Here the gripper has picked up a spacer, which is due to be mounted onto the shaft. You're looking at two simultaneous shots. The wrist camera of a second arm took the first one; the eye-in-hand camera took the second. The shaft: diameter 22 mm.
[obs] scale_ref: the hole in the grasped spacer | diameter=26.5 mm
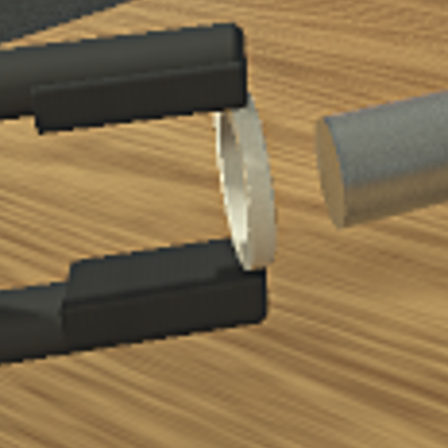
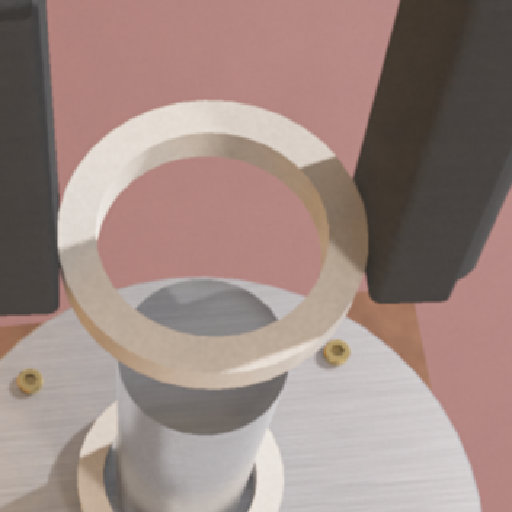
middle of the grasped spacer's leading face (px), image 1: [256, 173]
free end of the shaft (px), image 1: [329, 173]
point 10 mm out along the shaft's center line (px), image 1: [278, 185]
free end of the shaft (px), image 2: [203, 355]
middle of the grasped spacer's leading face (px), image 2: [208, 252]
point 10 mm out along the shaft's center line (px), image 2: [210, 318]
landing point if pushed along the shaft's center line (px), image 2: [199, 304]
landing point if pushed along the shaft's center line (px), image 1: [320, 159]
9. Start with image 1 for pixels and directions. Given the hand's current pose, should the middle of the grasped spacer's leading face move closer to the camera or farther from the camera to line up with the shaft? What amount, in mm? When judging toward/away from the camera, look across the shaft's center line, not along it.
6.5 mm closer
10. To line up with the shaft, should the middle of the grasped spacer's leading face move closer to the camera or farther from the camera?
closer
